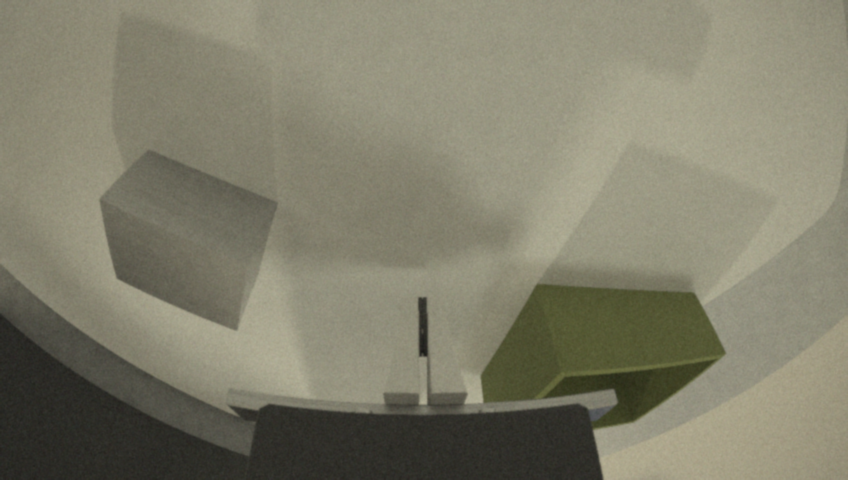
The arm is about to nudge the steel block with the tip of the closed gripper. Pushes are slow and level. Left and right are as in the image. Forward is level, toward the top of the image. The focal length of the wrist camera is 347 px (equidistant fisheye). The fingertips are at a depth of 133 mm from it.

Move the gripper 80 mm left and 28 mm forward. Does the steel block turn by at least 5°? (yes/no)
no
